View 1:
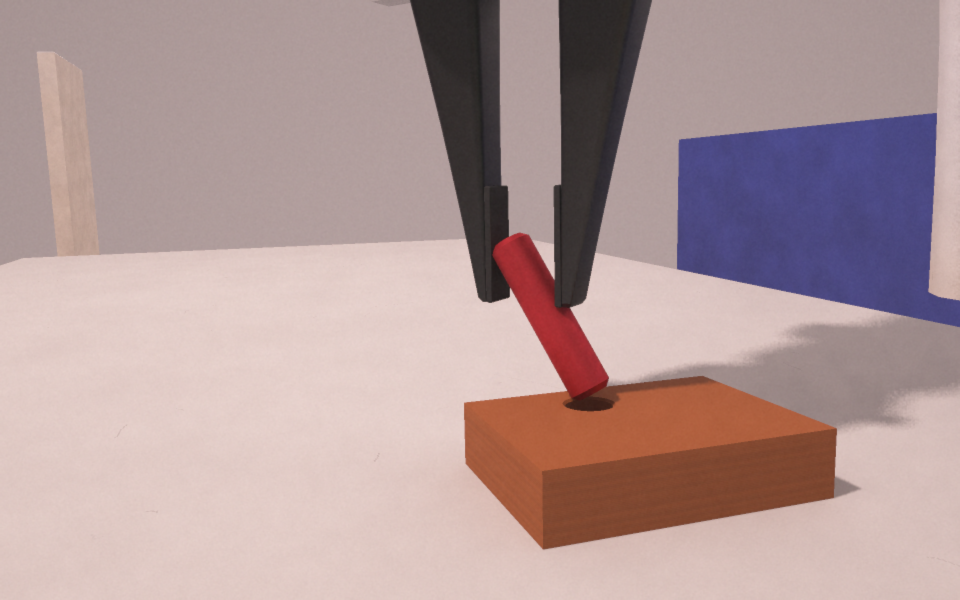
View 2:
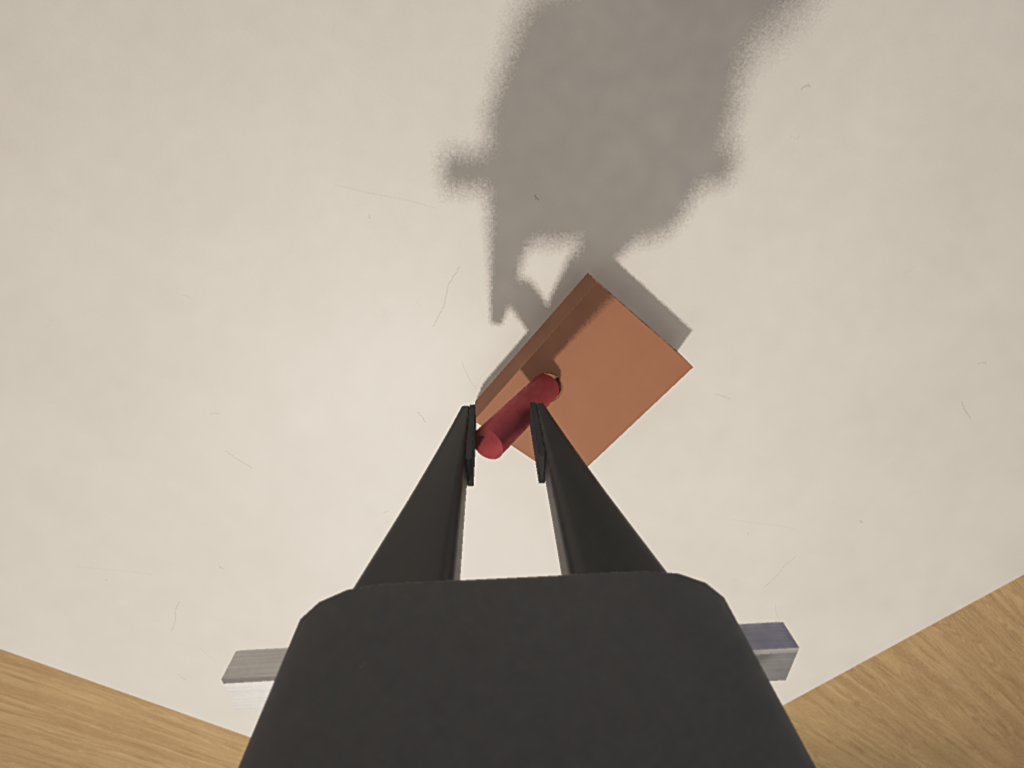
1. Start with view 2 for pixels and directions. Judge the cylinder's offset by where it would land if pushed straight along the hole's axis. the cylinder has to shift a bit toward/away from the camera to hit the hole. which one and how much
away, 2.4 mm
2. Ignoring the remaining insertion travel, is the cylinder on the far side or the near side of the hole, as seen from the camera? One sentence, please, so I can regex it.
It is on the near side.
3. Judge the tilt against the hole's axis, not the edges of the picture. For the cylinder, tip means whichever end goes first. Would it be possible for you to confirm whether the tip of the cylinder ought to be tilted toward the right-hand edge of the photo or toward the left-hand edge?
It ought to be tilted toward the left-hand edge.
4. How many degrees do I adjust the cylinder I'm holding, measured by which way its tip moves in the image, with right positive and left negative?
-31°
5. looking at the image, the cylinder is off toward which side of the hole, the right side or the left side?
the right side
